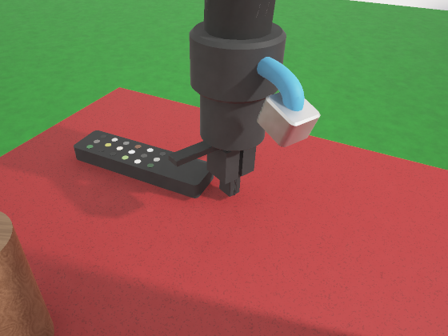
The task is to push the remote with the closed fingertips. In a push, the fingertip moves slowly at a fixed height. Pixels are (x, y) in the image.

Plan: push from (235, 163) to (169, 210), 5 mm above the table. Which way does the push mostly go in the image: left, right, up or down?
left

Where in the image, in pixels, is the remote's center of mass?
(141, 161)

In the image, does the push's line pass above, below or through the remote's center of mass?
Below it

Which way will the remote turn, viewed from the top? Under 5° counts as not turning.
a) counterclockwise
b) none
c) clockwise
c
